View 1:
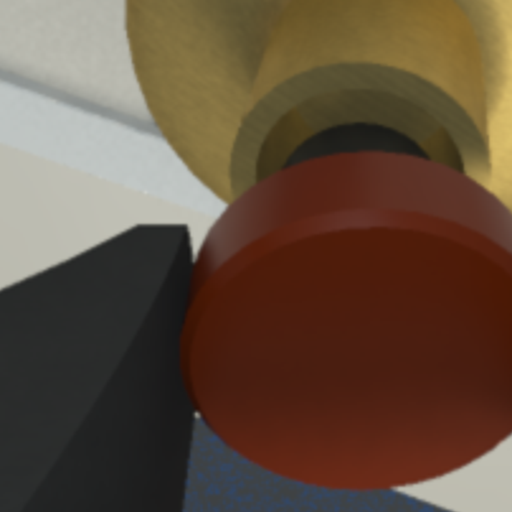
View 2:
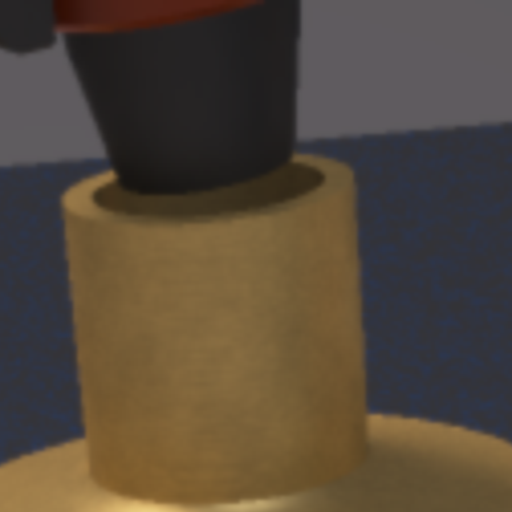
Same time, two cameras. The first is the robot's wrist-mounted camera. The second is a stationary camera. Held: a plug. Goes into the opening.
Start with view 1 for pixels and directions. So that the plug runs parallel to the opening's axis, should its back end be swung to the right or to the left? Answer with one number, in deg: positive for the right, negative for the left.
-5.8
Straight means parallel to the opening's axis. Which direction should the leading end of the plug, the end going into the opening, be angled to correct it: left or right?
right
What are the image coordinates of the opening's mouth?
(360, 185)
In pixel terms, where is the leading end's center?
(358, 196)
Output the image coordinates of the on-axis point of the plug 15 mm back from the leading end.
(363, 279)
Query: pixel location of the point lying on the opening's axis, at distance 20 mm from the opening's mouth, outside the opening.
(346, 297)
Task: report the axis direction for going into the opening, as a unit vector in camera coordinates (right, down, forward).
[0.06, -0.63, 0.78]
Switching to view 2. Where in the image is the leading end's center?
(206, 165)
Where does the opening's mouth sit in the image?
(207, 186)
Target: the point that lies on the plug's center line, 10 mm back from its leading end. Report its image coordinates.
(189, 66)
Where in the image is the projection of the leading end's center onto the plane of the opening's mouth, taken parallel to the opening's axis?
(208, 186)
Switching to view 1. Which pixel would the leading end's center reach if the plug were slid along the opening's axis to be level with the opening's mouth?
(359, 186)
